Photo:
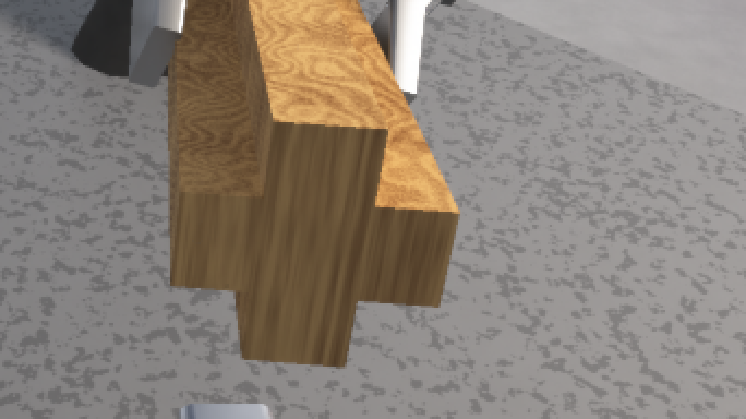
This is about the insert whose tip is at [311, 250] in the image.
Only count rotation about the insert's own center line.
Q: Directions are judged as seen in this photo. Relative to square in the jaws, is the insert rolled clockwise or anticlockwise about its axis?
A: Anticlockwise

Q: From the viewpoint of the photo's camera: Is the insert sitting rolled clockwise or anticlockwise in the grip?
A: Anticlockwise
